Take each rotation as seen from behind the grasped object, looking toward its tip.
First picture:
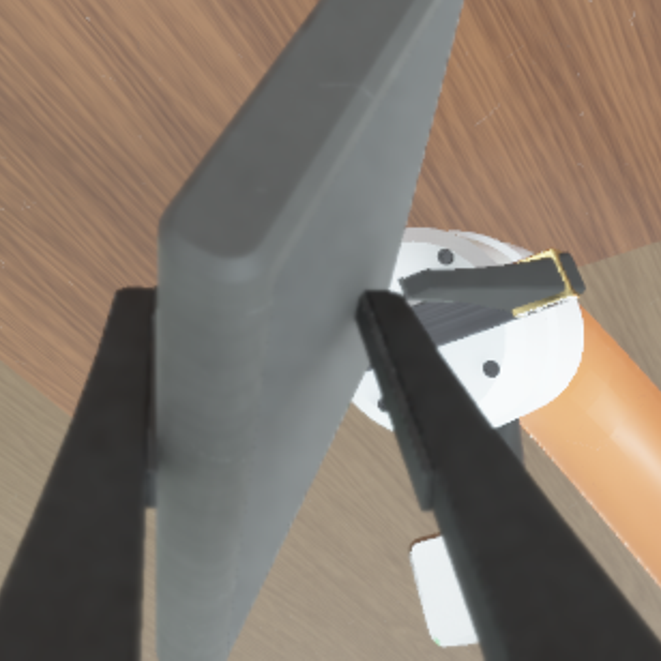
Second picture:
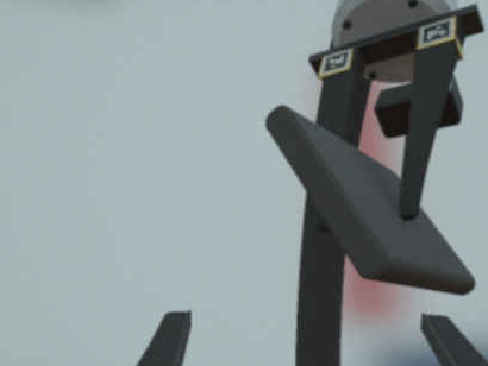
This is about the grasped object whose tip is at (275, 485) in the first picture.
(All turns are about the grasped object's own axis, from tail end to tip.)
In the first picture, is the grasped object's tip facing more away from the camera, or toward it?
Away
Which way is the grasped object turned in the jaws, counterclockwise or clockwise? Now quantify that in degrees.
Clockwise, 30°
